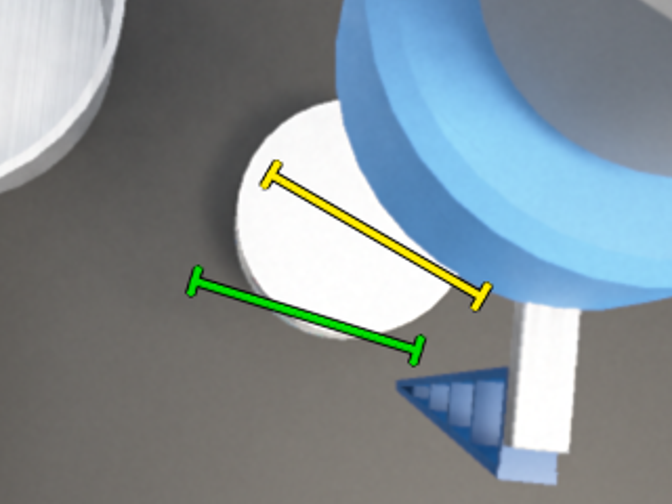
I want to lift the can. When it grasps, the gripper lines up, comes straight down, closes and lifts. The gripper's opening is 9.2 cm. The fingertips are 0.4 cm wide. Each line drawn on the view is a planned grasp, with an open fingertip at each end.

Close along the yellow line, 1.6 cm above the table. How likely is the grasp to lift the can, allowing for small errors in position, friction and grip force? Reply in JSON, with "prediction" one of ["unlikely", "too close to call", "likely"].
{"prediction": "unlikely"}
